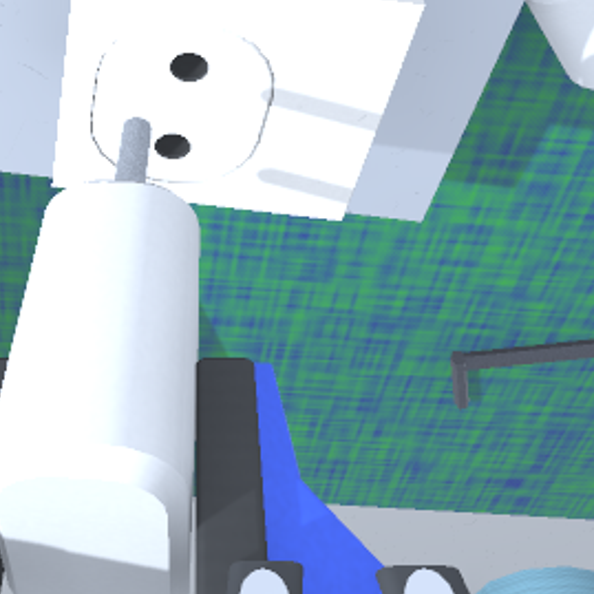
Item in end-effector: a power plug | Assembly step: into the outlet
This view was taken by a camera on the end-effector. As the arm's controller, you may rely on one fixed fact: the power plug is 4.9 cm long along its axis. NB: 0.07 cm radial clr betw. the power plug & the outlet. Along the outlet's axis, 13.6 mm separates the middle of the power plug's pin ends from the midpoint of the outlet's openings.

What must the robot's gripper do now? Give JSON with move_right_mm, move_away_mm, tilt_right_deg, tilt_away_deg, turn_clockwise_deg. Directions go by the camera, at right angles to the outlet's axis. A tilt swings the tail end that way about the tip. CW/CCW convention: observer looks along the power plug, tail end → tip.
{"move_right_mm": 6.1, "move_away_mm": 0.4, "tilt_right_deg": 2, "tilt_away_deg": 0, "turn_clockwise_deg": 9}
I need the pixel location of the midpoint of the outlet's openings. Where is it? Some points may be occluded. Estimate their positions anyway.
(180, 108)
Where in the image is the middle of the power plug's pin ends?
(139, 169)
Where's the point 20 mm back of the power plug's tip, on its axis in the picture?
(124, 289)
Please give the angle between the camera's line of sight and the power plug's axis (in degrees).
49.6
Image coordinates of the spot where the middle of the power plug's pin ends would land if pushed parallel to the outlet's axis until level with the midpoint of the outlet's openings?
(145, 104)
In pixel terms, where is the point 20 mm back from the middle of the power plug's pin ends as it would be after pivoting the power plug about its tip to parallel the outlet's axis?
(128, 290)
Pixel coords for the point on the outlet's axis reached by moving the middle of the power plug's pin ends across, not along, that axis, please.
(178, 172)
